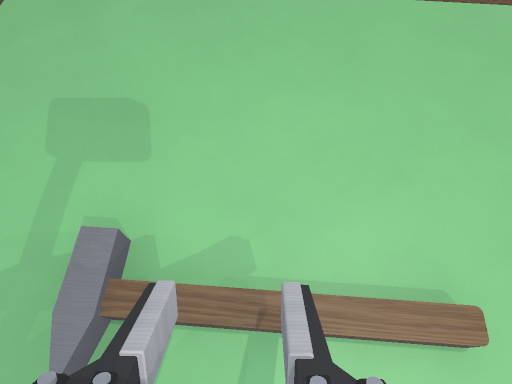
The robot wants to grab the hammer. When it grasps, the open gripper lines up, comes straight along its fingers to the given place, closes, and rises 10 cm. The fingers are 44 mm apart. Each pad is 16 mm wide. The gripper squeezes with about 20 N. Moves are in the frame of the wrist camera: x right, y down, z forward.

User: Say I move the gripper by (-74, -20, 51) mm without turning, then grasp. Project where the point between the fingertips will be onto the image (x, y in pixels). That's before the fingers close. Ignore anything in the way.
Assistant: (106, 236)

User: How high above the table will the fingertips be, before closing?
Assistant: 15 mm

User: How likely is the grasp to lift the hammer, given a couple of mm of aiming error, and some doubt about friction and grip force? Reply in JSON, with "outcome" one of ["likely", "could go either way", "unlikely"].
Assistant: {"outcome": "likely"}
